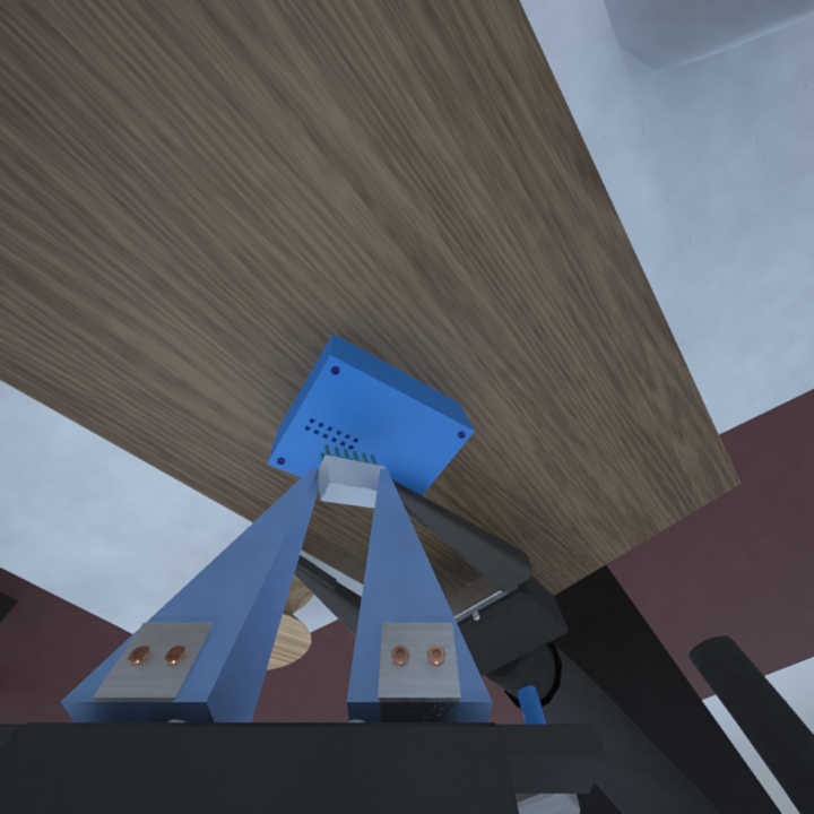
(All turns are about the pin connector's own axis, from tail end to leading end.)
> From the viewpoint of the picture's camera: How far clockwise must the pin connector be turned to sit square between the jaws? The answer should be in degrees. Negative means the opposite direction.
-29

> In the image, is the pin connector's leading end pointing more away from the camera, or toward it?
away
